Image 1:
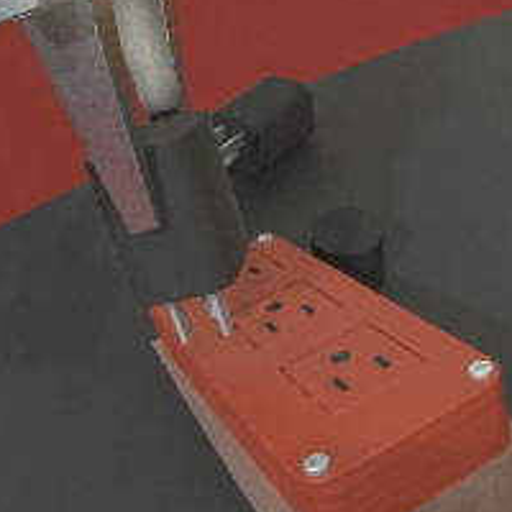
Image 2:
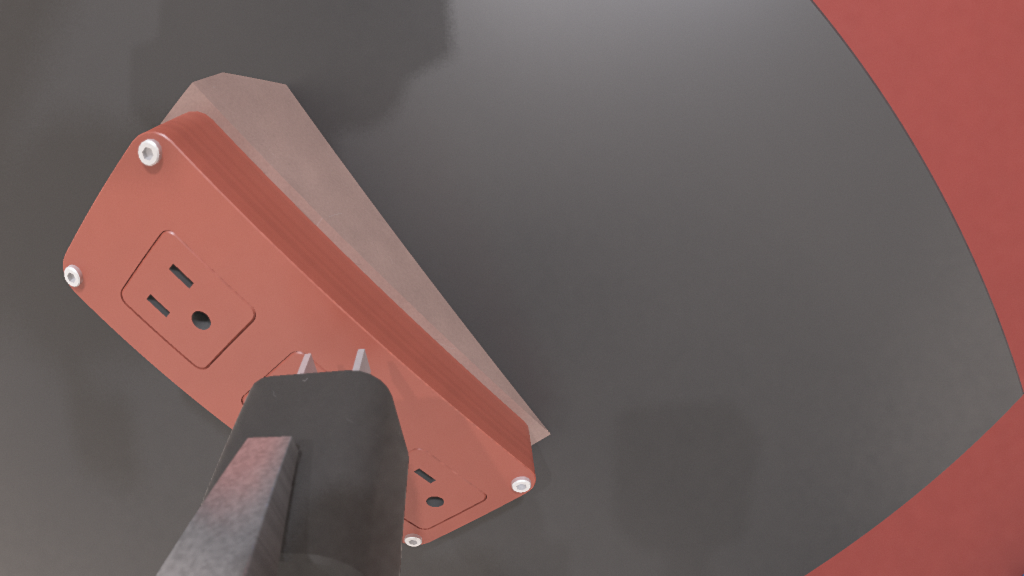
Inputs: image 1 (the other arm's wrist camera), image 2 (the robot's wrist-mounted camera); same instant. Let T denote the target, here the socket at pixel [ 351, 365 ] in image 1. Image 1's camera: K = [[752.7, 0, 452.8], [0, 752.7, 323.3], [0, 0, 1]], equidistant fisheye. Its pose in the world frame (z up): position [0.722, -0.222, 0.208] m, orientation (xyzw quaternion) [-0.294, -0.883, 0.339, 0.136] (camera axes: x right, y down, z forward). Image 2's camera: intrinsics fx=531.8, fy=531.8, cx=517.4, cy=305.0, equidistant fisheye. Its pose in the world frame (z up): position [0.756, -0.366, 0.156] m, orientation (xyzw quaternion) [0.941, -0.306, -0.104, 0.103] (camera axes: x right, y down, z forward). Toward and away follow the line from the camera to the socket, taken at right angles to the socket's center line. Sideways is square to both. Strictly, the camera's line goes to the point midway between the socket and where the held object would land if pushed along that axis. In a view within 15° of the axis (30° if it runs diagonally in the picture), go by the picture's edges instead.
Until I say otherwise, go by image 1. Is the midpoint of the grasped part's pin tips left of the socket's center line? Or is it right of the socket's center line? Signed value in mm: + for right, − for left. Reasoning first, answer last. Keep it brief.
Tip at x=212, y=325, socket at x=351, y=365
Gap along the axis ≈ 8.9 mm
Pushed straight in, it lands at x=222, y=350
Its miss has a component of 116.6 px left
Scale that way ≈ 3.63 px/mm
Offset = 116.6 / 3.63 = 32.1 mm
So: -32.1

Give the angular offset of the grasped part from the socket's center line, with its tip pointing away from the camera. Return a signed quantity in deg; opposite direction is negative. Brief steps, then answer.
If it were straight, the grasped part would be seen about 65° from end-on
It's seen about 65° from end-on
Its back end leans 65 - 65 = 0°
So: 0

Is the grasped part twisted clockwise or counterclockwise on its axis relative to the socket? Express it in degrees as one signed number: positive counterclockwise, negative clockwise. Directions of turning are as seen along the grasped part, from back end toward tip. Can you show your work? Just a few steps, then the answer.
Across its tip, its midline runs from x=190, y=329 to x=235, y=320
Matched to the socket, that would run from x=190, y=335 to x=234, y=314
So it's rolled about 34° clockwise
So: -34

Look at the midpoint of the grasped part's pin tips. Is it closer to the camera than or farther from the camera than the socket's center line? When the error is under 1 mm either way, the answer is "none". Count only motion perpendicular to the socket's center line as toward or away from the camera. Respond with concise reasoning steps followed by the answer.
Image 1: tip at x=212, y=325, socket at x=351, y=365
Image 2: tip at x=343, y=379, socket at x=184, y=305
Let g be the gap along the axis, d the offset away from image 1's camera, and s the offset to the right in image 1
s ≈ -32.1 mm
In image 1 it looks 22.1 mm out along the axis: 0.85 g + 0.52 d + 0.05 s = 22.1
In image 2 it looks 38.8 mm across the axis (down is positive): 0.96 d - 0.28 s = 38.8
Solving: g = 8.9 mm, d = 31.1 mm
So: Farther

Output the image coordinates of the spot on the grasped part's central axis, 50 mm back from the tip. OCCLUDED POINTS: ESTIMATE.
x=155, y=161

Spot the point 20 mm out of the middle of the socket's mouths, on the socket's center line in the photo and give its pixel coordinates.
x=331, y=298

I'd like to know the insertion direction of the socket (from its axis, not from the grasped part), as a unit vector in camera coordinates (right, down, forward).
[0.17, 0.84, 0.51]

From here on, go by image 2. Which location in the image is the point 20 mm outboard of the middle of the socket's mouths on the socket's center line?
x=148, y=352

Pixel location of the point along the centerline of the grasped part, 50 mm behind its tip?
x=297, y=568

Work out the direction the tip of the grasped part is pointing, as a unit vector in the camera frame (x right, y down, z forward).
[-0.08, -0.52, 0.85]

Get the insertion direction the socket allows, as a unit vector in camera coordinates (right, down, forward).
[-0.08, -0.52, 0.85]

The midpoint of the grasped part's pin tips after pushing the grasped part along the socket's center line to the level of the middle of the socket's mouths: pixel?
x=350, y=356
